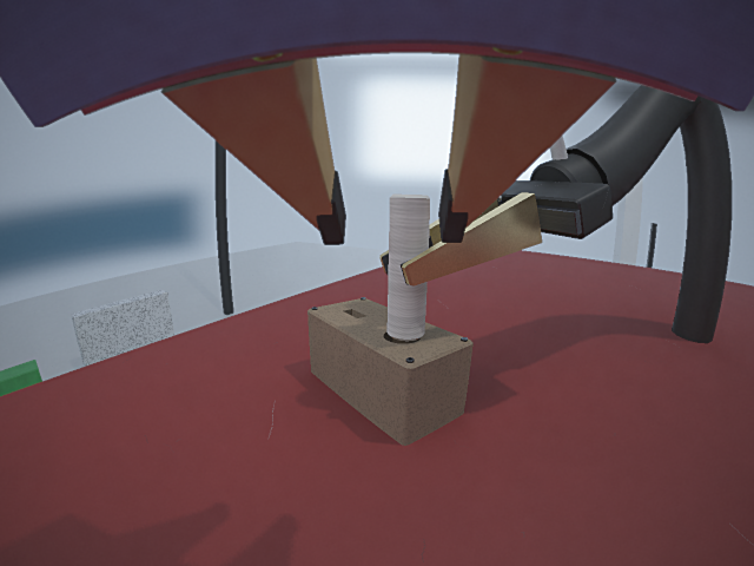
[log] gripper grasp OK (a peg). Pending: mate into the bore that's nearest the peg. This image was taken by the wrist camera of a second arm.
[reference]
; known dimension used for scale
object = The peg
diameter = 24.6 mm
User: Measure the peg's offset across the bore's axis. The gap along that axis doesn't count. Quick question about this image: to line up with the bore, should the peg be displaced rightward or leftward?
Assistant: It should be displaced leftward.
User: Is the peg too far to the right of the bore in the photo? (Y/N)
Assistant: Y
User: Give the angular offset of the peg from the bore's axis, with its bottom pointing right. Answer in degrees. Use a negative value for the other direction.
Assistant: 0.0
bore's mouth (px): (402, 336)
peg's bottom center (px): (405, 334)
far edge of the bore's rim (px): (402, 329)
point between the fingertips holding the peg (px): (393, 270)
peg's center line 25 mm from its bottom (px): (407, 298)
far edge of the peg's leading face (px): (405, 329)
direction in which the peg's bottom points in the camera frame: [-0.01, 0.97, 0.24]
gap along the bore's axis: 2.2 mm
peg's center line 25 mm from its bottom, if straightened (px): (407, 298)
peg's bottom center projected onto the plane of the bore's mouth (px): (405, 338)
